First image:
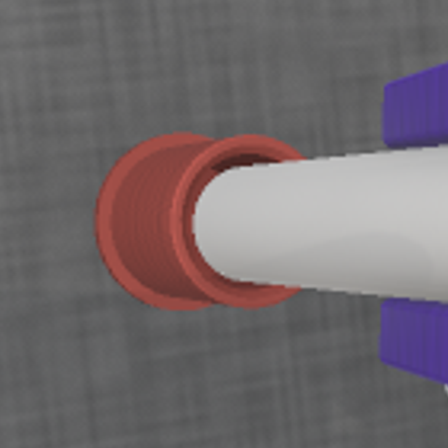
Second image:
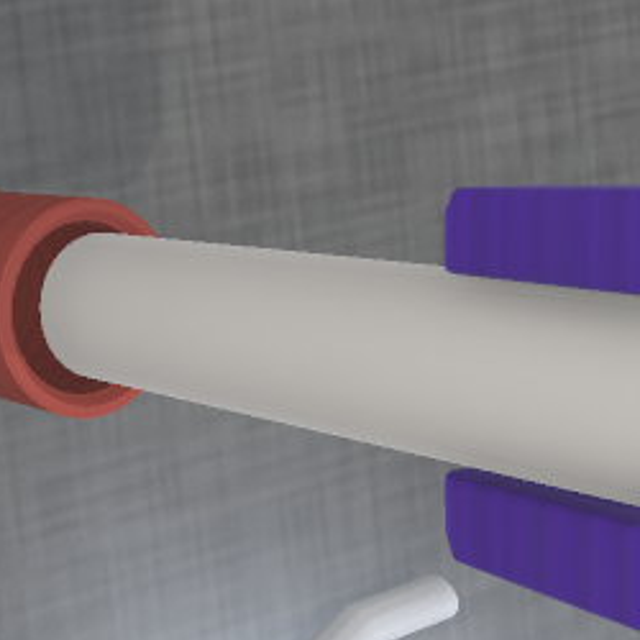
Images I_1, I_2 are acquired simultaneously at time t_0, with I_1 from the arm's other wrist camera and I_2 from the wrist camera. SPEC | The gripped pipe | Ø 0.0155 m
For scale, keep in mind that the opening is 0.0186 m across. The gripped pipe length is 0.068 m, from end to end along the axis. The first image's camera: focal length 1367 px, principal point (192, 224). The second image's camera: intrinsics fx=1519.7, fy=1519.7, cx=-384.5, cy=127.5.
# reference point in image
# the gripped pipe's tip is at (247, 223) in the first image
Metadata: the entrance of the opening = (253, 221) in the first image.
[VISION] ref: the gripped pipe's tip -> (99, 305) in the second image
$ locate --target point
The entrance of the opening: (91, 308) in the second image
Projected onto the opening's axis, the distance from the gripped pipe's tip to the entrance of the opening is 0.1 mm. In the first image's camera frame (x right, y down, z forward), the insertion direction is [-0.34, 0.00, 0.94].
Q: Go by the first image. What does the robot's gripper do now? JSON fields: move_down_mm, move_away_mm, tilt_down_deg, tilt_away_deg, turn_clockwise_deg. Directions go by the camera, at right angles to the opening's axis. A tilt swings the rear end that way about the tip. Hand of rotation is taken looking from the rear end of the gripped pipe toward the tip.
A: {"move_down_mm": -0.3, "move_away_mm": 1.0, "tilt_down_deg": 0, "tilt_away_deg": 0, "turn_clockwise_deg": 0}
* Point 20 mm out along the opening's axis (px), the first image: (317, 221)
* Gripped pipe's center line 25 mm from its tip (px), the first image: (328, 223)
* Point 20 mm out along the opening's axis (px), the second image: (232, 332)
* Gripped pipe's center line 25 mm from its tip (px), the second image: (283, 335)
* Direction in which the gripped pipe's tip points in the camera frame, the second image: [-0.37, 0.00, 0.93]
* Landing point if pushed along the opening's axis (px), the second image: (98, 304)
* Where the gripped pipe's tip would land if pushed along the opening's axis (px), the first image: (246, 223)
